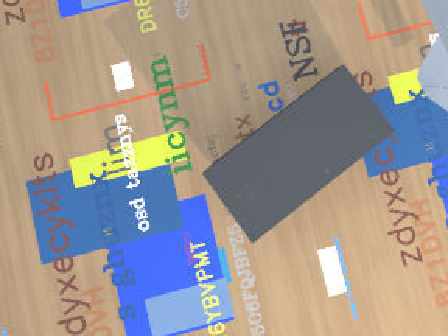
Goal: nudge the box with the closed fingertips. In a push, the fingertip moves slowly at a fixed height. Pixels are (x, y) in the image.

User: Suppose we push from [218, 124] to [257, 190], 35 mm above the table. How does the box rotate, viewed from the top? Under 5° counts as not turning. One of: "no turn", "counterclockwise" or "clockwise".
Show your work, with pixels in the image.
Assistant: In the image, it goes mostly down.
The center of mass is at [298, 148].
The push's line passes left of the center of mass.
Pushing down, left of the center of mass, turns it counterclockwise.
Answer: counterclockwise
